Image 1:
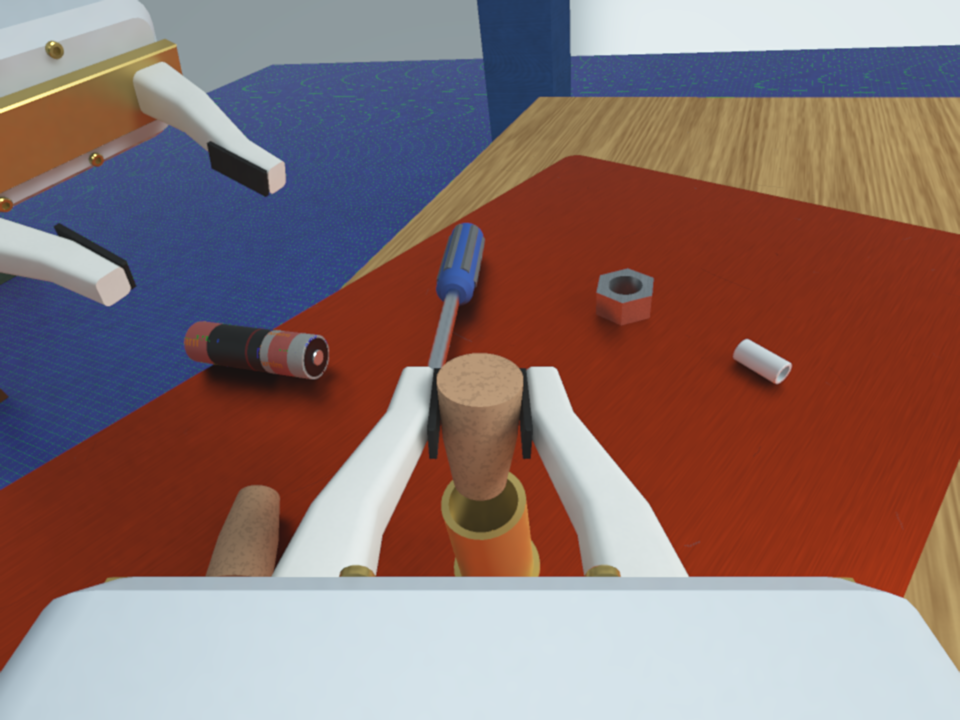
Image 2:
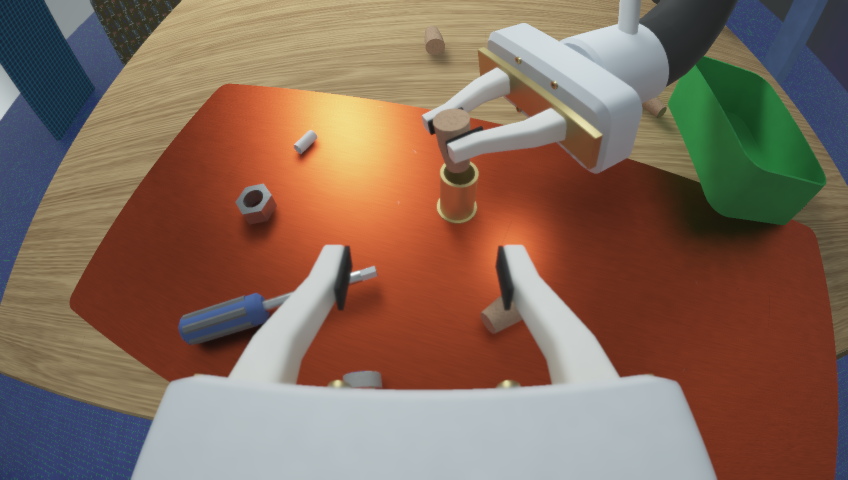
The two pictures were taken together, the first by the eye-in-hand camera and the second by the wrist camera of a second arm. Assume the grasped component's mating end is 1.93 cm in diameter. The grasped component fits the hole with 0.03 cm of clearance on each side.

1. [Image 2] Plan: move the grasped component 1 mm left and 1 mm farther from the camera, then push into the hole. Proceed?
No. That move goes the wrong way. Tilt the grasped component's top 8 degrees right and 3 degrees closer to the camera, pivoting on its tip. Shift the grasped component 1 mm right and 1 mm farther from the camera. Then guide it straight in.
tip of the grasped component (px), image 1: x=480, y=479
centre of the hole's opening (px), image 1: x=483, y=500
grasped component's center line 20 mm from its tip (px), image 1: x=480, y=425
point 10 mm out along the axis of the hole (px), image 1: x=478, y=479
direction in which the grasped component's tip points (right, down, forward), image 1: [0.00, 0.81, 0.59]
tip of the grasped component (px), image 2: x=457, y=164
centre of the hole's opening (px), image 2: x=459, y=172
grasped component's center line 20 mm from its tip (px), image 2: x=454, y=140
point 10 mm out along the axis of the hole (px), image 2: x=460, y=161
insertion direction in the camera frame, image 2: [0.03, 0.52, 0.86]
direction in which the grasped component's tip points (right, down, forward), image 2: [0.16, 0.57, 0.81]
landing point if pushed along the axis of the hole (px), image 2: x=457, y=173
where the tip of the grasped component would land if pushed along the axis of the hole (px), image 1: x=483, y=496

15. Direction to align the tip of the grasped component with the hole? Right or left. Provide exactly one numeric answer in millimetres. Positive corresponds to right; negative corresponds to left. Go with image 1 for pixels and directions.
0
